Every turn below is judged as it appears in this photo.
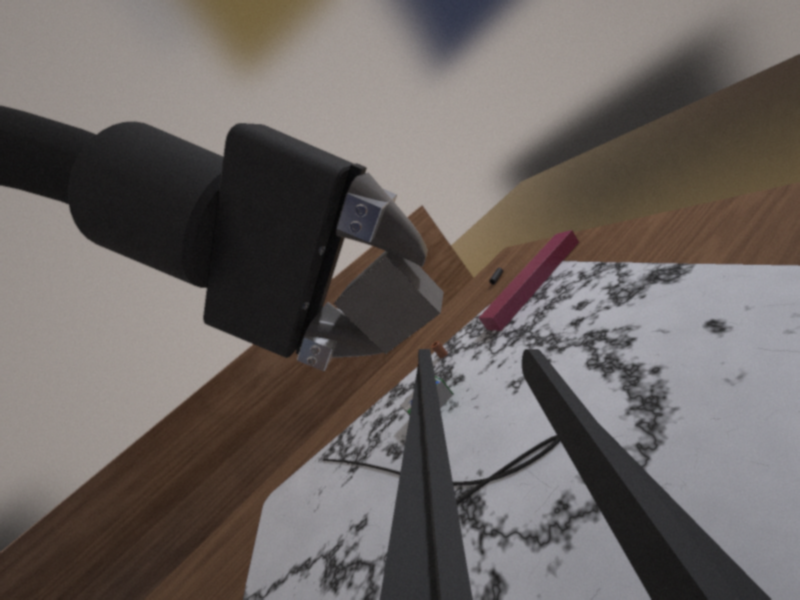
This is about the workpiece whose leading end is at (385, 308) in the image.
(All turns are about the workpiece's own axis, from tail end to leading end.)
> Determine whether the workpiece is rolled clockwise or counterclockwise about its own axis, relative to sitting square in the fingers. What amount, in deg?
clockwise, 25 degrees

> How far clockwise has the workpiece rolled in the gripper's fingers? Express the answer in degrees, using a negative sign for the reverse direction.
+25
